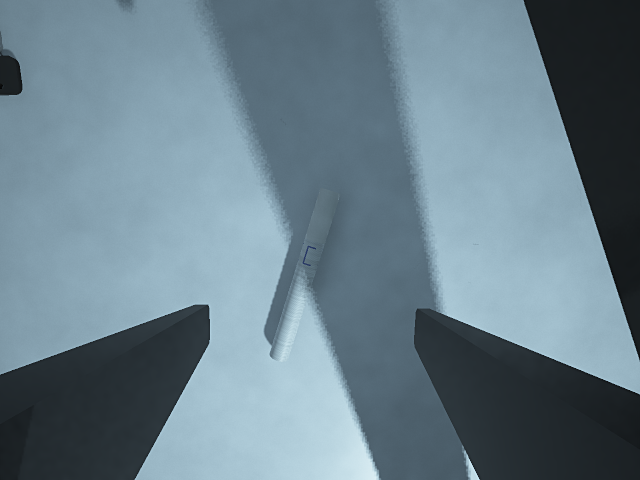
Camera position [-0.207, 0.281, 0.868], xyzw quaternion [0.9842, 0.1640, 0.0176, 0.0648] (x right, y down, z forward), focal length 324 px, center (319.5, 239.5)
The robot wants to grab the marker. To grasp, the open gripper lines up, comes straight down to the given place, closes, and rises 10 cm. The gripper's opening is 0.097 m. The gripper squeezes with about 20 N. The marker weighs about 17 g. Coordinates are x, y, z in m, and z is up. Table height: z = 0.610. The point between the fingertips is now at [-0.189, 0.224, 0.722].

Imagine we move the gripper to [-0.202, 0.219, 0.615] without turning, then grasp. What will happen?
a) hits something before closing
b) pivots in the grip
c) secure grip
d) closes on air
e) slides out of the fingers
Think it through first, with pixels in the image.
Open fingertips: [235, 272] and [356, 274]
Their height above the table: 0.005 m
Way in: clear.
The fingers overlap it by 0.011 m from their tips.
Width at the pads: 0.020 m
Once gripped, the pads press on it head-on.
Weight: about 17 g
Center of mass: [304, 275], 0.001 m horizontally from the middle of where it's gripped
The pads can hold that.
Answer: c
